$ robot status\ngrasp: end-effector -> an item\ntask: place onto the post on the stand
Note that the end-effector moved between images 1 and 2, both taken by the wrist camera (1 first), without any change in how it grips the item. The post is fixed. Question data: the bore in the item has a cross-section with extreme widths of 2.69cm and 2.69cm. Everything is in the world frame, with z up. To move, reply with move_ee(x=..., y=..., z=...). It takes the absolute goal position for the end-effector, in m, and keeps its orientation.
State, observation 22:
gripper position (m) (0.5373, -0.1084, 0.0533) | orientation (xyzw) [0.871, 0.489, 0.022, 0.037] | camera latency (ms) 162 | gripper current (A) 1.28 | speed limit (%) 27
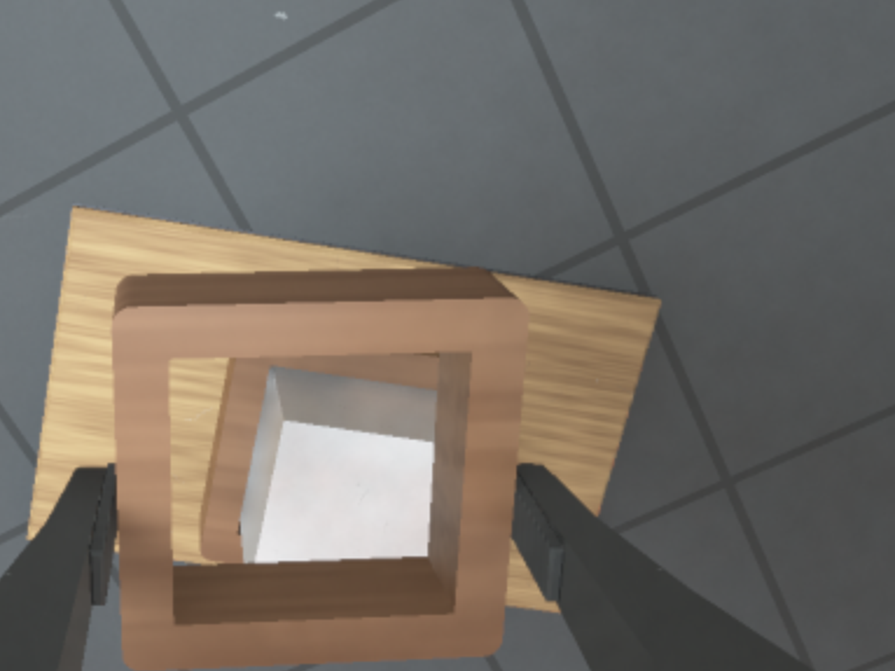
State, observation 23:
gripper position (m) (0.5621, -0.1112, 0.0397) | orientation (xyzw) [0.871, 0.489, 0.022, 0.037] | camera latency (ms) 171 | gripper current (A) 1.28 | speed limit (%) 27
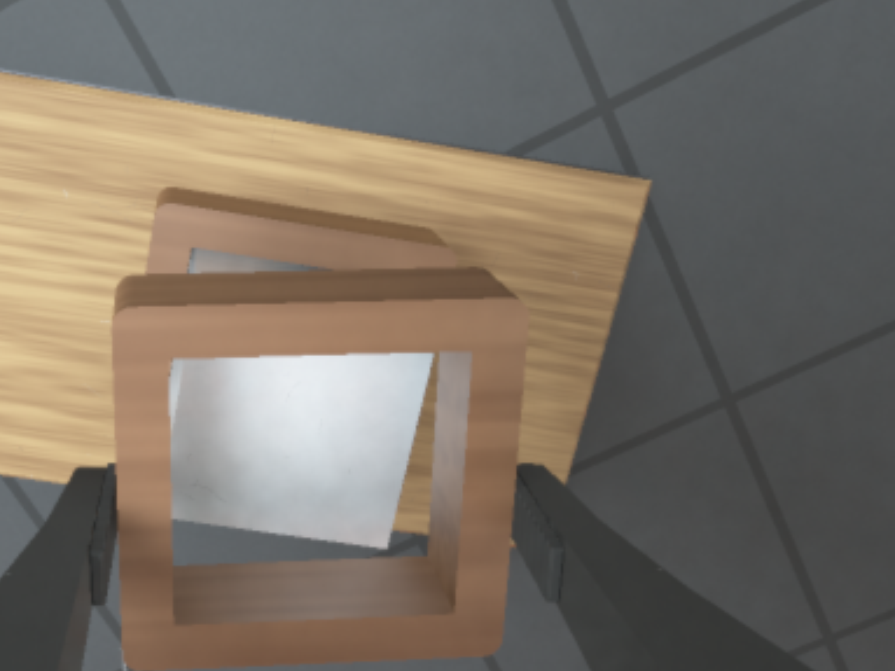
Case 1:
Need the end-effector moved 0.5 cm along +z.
move_ee(x=0.5621, y=-0.1112, z=0.0447)
